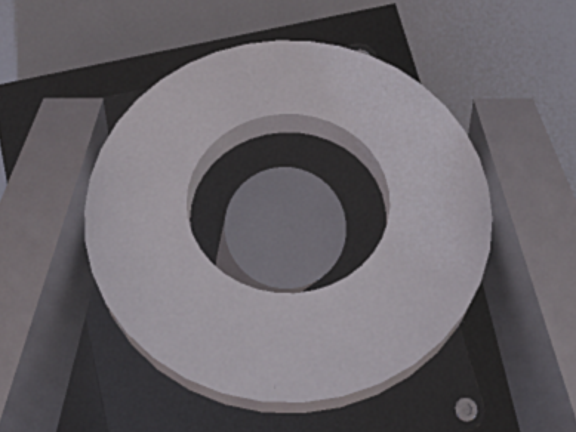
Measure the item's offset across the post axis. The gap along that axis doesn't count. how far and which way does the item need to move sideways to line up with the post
1.3 mm right
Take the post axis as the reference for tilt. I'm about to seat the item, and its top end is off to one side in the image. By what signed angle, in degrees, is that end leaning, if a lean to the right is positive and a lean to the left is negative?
-6°
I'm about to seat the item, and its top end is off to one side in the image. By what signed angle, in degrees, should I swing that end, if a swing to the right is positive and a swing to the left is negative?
6°
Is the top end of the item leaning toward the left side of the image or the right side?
Left side
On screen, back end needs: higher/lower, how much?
Lower, 18°
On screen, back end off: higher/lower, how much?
Higher, 18°
